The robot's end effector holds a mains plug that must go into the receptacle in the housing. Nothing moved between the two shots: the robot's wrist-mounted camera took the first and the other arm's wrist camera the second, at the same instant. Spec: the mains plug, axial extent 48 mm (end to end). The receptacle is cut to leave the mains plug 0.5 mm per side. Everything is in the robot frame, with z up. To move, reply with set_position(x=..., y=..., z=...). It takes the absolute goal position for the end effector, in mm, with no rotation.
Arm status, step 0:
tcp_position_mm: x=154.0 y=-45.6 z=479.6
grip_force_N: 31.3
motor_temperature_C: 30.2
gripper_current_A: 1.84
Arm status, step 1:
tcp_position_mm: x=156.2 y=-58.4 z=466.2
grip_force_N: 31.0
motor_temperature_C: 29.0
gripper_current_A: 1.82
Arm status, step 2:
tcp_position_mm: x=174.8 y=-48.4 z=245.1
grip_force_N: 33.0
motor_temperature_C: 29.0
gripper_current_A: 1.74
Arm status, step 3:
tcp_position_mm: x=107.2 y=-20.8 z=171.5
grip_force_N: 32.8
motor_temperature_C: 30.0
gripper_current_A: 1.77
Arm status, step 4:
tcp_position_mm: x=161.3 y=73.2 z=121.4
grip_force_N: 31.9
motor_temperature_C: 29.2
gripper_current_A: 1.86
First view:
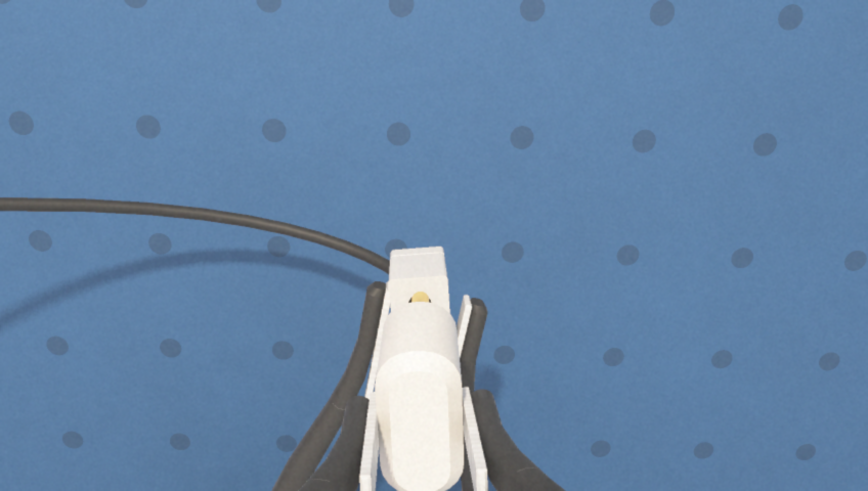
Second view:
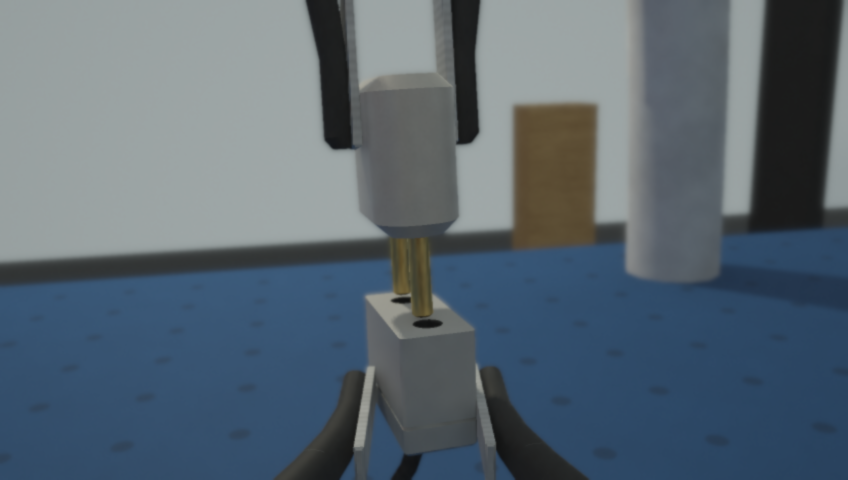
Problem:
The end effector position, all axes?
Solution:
x=161.3 y=73.2 z=121.4
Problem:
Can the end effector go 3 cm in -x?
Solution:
set_position(x=131.3, y=73.2, z=121.4)
